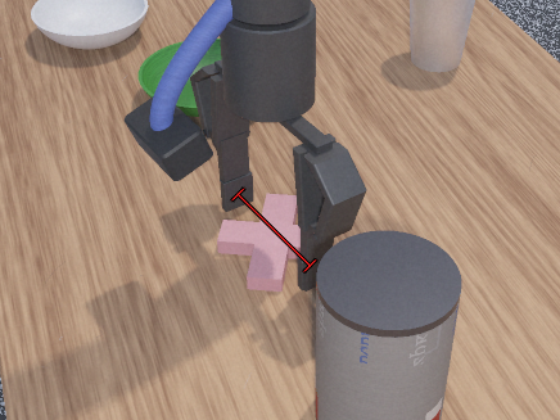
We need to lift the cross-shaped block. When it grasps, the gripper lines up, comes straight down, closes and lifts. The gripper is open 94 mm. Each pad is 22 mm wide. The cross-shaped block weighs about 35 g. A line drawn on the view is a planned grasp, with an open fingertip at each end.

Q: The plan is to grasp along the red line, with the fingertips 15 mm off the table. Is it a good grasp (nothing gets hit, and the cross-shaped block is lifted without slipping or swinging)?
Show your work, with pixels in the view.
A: Open fingertips: (238, 194) and (310, 265)
Way in: clear.
Between the pads: nothing. They close 4 mm short of it.
Answer: No
